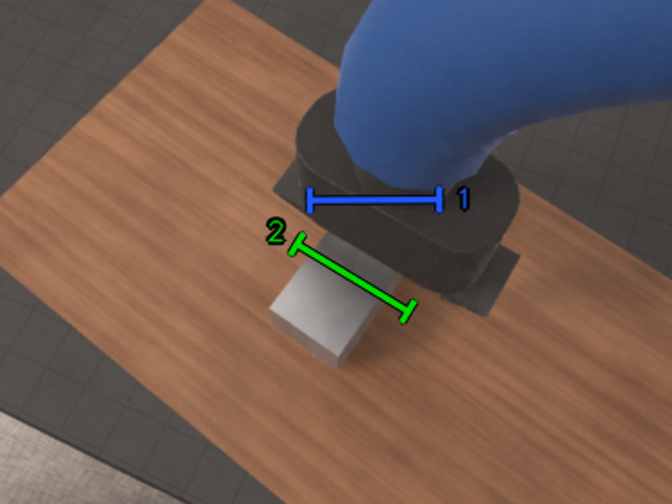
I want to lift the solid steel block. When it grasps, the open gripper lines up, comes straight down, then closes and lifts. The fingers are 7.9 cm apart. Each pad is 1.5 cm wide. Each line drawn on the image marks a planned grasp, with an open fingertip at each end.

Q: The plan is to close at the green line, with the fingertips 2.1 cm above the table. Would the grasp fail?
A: No
